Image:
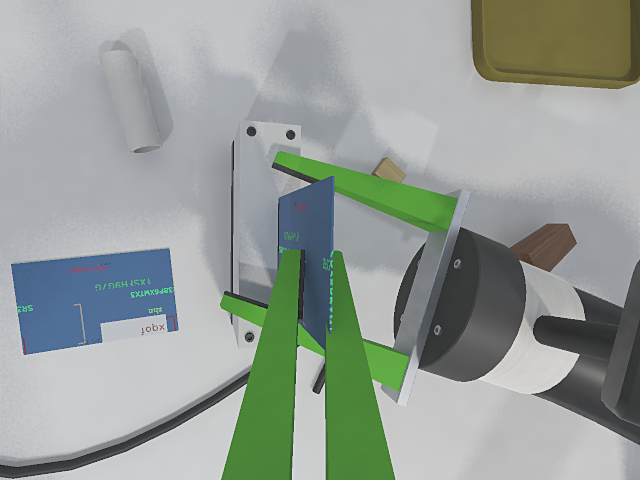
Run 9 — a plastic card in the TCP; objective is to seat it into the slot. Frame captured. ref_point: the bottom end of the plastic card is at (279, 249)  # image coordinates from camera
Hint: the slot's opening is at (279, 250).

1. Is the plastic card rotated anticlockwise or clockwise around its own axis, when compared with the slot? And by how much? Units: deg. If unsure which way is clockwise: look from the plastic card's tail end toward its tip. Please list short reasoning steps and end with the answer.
Across its tip, its midline runs from (279, 298) to (280, 200)
Matched to the slot, that would run from (279, 298) to (280, 200)
So it's rolled about 0°
Final answer: 0°

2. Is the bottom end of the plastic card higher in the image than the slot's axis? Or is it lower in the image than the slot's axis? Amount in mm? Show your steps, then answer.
Tip at (279, 249), slot at (279, 250)
Gap along the axis ≈ 0.2 mm
Pushed straight in, it lands at (279, 249)
Its miss has a component of 1.0 px toward the top of the picture
Scale that way ≈ 1.92 px/mm
Offset = 1.0 / 1.92 = 0.5 mm
Final answer: Higher, 0.5 mm
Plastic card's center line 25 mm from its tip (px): (289, 252)
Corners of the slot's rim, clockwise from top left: (278, 198), (282, 198), (280, 302), (277, 302)
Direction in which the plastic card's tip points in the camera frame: [-0.29, -0.03, 0.96]
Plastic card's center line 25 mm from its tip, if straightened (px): (289, 252)
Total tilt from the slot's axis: 0°
